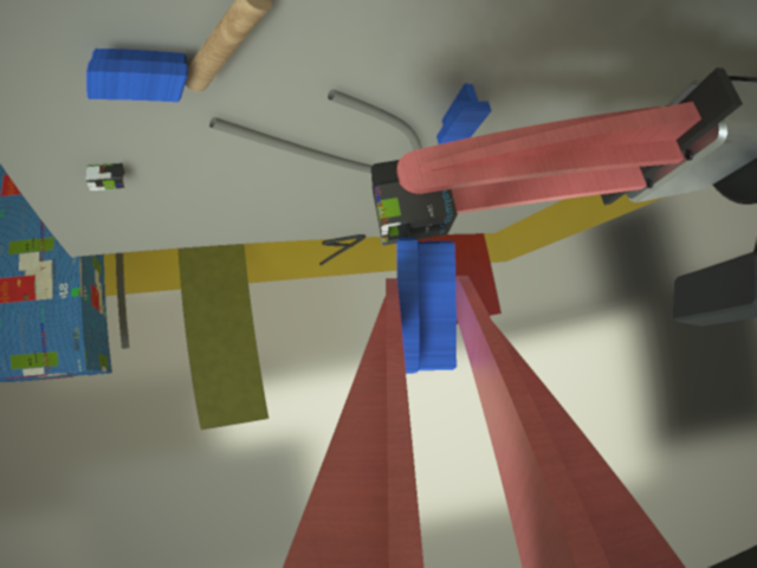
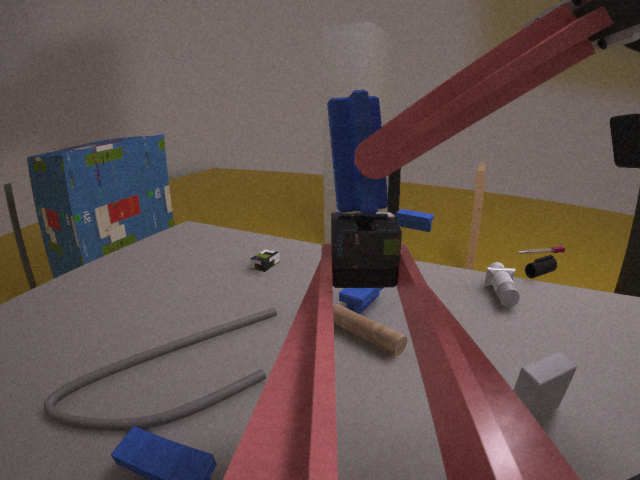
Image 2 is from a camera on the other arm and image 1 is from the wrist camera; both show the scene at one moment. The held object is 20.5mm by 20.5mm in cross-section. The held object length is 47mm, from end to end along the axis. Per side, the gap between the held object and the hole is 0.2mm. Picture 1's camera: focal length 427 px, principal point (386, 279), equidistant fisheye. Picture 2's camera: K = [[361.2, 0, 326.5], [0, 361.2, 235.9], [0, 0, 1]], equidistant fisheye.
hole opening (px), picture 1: (417, 230)
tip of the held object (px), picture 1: (426, 241)
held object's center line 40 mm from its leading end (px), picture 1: (427, 351)
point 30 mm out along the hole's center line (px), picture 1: (433, 310)
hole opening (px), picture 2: (364, 221)
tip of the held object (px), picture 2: (365, 211)
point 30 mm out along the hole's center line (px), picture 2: (366, 147)
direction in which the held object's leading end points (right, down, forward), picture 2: [0.09, 0.98, 0.19]
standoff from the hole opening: 4.8 mm
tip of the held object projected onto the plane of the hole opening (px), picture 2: (365, 223)
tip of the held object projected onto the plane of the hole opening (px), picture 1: (423, 229)
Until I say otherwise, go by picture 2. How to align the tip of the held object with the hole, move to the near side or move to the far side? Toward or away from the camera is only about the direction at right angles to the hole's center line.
far side
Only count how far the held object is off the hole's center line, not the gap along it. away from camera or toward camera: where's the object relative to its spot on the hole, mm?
toward camera, 2.1 mm
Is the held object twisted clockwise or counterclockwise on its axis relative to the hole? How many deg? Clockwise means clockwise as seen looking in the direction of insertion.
counterclockwise, 6 deg
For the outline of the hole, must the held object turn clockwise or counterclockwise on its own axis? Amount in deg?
clockwise, 6 deg
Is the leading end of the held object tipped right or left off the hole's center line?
right
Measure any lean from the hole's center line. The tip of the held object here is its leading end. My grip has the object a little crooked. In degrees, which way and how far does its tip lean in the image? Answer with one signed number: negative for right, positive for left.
-6°
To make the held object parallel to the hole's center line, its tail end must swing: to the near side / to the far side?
near side
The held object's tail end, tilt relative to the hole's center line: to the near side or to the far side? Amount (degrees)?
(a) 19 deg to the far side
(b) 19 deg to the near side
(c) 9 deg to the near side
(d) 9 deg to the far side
d
